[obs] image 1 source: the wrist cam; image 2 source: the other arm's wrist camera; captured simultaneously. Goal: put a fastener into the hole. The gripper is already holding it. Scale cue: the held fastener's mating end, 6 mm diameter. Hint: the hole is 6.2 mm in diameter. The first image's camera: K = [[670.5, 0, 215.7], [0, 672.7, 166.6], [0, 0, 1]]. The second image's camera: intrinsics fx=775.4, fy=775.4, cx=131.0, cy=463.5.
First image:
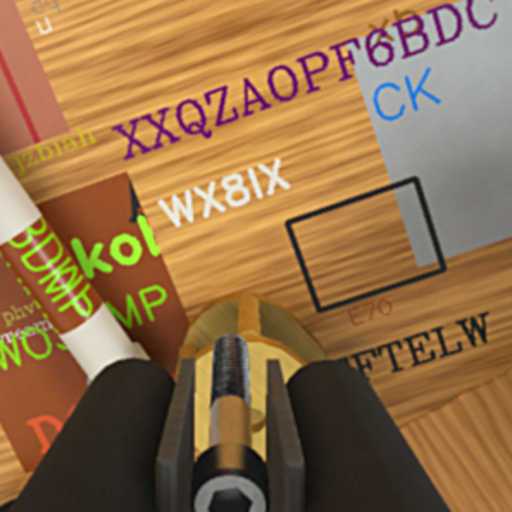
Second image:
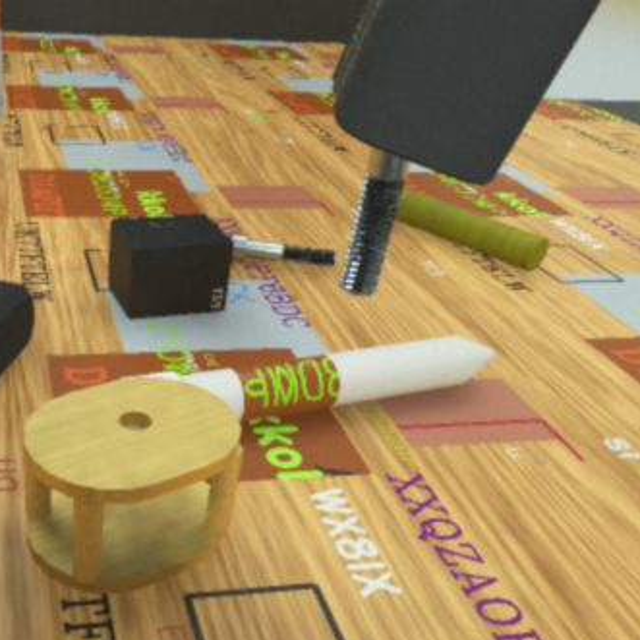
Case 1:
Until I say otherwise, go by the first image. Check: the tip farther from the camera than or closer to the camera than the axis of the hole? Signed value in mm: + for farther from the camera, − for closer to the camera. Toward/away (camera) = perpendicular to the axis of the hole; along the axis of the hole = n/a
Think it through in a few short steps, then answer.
The first image: tip at (230, 348), hole at (251, 420)
The second image: tip at (357, 289), hole at (135, 420)
Let g be the gap along the axis, d the offset away from the first image's camera, and s the offset to the right in the first image
s ≈ -3.6 mm
In the first image it looks -11.2 mm out along the axis: 0.57 g + 0.82 d + 0.02 s = -11.2
In the second image it looks 23.3 mm out along the axis: 0.83 g + 0.07 d - 0.56 s = 23.3
Solving: g = 28.5 mm, d = -33.4 mm
So: -33.4
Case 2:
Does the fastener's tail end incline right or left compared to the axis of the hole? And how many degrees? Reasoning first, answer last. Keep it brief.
Tip at (230, 348)
30 mm back along its center line: (230, 474)
If it were straight, that would be at (230, 474)
The difference has a component of 0.0 px right
At about 8.19 px/mm, that's 0.0 / 8.19 = 0.0 mm
Its tail end leans asin(0.0 / 30) = 0° that way
So: 0°
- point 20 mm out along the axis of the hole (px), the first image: (255, 485)
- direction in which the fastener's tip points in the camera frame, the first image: [0.02, -0.25, 0.97]
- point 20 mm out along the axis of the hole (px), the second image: (142, 320)
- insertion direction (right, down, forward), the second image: [-0.06, 0.79, 0.61]
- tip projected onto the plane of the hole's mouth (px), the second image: (320, 434)
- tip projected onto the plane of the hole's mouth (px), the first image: (230, 278)
